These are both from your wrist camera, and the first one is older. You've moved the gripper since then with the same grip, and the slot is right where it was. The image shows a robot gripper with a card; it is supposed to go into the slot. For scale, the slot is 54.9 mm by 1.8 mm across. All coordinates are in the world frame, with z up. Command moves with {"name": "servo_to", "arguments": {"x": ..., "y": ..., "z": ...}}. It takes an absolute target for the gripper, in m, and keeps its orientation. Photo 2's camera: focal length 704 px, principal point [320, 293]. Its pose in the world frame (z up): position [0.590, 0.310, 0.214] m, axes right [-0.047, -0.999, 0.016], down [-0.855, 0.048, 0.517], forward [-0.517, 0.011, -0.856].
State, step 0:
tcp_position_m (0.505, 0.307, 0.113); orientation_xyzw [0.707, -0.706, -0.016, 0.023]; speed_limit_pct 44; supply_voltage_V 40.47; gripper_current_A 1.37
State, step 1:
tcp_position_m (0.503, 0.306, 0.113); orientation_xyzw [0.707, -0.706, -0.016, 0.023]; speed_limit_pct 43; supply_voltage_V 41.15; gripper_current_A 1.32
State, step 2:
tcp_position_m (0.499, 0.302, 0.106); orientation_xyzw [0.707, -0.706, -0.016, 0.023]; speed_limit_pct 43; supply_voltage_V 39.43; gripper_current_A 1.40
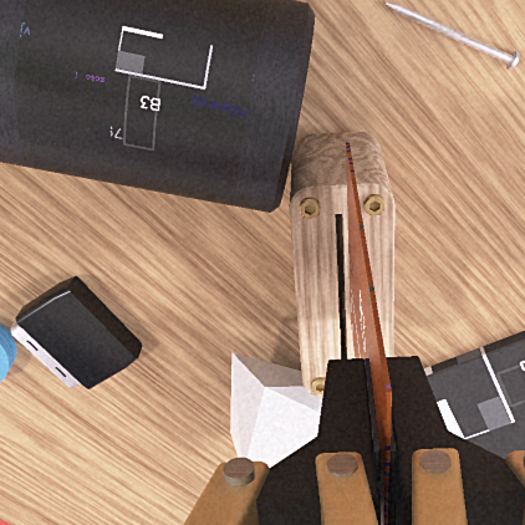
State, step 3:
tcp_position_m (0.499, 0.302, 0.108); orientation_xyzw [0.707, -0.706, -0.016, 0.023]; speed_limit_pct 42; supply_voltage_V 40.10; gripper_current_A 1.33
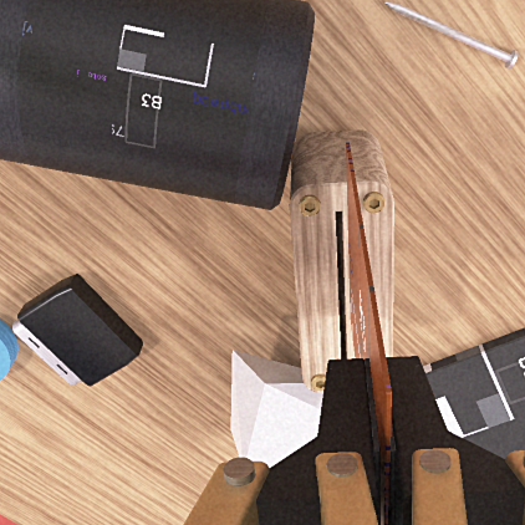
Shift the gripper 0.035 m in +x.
{"name": "servo_to", "arguments": {"x": 0.534, "y": 0.302, "z": 0.108}}
